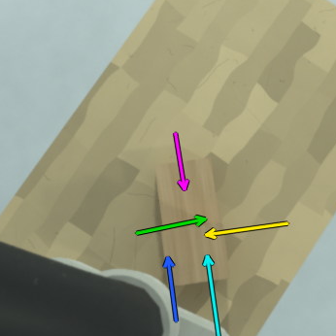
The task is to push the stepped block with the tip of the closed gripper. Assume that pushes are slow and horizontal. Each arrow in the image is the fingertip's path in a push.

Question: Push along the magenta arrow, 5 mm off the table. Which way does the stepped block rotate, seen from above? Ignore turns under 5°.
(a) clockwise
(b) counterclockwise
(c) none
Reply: c

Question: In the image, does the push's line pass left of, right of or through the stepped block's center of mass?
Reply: Through it

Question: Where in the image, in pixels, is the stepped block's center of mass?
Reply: [193, 237]

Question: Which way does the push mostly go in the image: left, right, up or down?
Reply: down
